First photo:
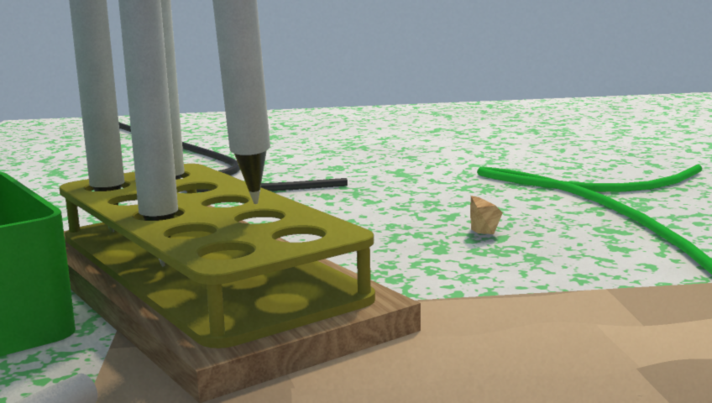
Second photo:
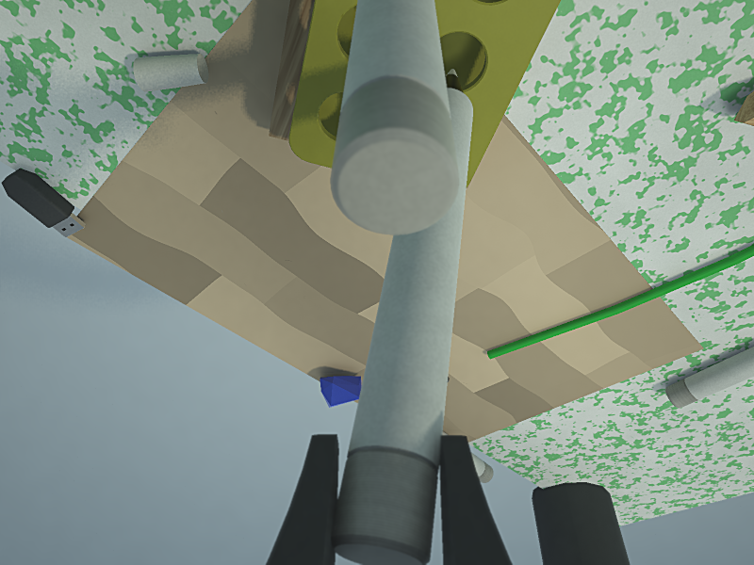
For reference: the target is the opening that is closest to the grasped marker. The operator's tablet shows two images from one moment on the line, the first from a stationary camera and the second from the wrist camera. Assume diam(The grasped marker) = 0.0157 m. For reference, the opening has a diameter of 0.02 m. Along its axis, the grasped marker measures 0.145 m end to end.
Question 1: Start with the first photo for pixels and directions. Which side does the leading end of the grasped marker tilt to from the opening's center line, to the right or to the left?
Right
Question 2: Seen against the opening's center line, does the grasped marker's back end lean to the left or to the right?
Left
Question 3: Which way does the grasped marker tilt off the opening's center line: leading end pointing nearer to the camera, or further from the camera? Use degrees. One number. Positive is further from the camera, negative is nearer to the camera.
9.1
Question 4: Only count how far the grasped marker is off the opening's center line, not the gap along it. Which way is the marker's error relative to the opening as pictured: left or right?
Left
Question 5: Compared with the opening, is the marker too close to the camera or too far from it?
Too close
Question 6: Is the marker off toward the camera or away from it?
toward
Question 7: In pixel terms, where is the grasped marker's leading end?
[255, 203]
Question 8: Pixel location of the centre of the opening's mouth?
[259, 215]
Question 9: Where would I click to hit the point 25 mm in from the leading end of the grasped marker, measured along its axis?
[249, 144]
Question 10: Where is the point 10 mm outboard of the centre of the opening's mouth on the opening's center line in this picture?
[257, 191]
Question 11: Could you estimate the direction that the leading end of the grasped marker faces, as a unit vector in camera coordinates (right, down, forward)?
[0.05, 0.91, 0.42]
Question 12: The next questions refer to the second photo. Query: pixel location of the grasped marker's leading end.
[452, 71]
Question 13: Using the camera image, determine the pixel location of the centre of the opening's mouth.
[455, 64]
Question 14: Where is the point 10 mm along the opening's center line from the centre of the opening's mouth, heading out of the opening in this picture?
[458, 77]
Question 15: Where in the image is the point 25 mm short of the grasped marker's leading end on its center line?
[445, 114]
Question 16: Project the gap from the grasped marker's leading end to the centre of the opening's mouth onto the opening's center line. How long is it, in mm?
5.5 mm
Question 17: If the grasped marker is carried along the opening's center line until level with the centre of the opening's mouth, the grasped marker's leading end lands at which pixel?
[451, 63]
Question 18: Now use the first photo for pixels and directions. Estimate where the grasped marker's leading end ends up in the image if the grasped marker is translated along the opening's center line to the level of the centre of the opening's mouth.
[256, 216]
